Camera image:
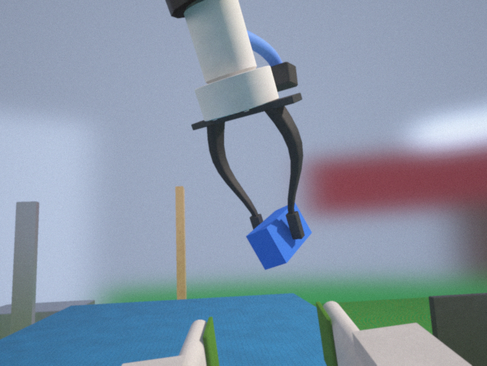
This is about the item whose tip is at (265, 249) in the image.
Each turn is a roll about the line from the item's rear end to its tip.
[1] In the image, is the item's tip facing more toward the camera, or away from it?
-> Toward
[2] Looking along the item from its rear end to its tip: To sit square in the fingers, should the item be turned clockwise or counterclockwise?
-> Counterclockwise
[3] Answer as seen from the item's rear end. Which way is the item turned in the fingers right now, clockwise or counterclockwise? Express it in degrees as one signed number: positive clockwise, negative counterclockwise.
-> 16.4
